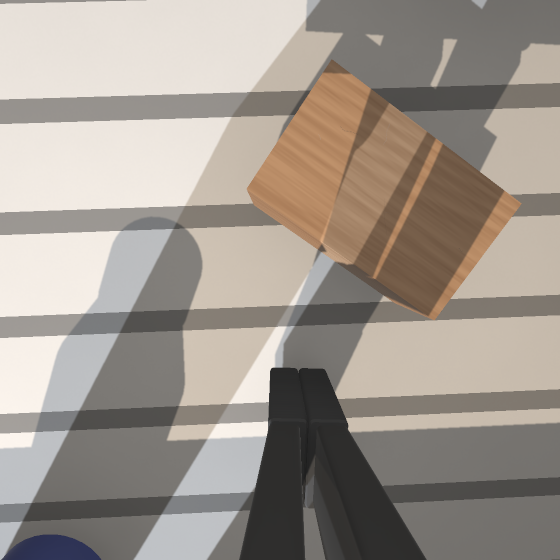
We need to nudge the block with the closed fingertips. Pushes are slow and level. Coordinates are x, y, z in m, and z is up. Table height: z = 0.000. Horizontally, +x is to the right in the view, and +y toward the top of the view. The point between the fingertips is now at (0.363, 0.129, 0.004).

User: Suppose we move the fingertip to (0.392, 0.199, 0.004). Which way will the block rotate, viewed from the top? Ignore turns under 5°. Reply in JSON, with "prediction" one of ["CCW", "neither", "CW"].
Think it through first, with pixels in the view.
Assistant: The push goes from (296, 399) to (382, 205).
In the view, it goes mostly up.
The center of mass is at (369, 204). Projected to the push's height, it's at (360, 208).
The push's line passes right of the center of mass.
Pushing up, right of the center of mass, turns it counterclockwise.
Answer: {"prediction": "CCW"}

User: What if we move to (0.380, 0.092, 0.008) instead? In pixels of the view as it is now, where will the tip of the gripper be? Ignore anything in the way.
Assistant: (342, 498)

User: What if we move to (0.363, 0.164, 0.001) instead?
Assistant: (296, 305)

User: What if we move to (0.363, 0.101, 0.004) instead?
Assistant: (296, 469)

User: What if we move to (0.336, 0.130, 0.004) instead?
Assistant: (223, 398)
